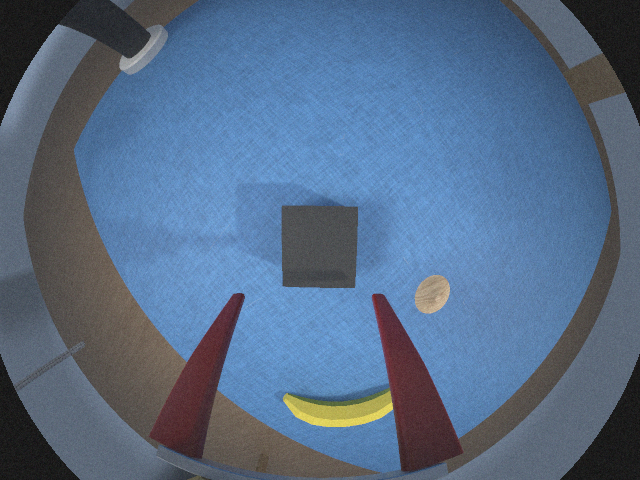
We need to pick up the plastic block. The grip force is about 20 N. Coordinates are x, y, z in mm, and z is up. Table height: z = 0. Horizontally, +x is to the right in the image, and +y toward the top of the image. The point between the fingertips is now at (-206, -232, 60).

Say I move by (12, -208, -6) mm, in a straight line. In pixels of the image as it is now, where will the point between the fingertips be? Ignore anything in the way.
(323, 453)

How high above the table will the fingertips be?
54 mm

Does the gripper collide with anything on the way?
No.
